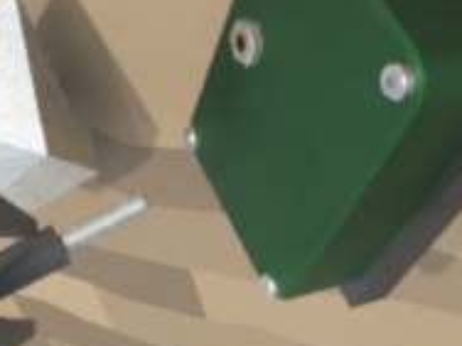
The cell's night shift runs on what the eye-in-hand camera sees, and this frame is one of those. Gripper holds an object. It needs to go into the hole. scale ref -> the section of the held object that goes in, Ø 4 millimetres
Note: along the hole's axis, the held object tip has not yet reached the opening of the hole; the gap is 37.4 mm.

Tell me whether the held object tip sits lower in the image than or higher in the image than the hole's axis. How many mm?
27 mm lower
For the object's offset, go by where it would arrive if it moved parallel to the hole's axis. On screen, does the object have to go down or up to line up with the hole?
Up
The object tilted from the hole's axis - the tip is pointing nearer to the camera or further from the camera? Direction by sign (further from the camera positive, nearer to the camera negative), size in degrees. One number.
-16
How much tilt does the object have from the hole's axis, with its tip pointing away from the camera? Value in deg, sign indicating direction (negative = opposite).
-16
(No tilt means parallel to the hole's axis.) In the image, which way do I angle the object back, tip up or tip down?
Tip down
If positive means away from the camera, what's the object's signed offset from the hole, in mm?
-23 mm
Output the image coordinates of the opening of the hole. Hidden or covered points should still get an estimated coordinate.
x=240, y=43
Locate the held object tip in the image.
x=146, y=199
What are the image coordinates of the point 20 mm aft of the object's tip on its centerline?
x=52, y=248
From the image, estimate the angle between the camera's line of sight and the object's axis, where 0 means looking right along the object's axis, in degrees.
86
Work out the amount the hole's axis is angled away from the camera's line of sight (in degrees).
61
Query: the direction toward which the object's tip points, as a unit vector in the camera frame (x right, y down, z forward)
[0.88, -0.46, -0.09]
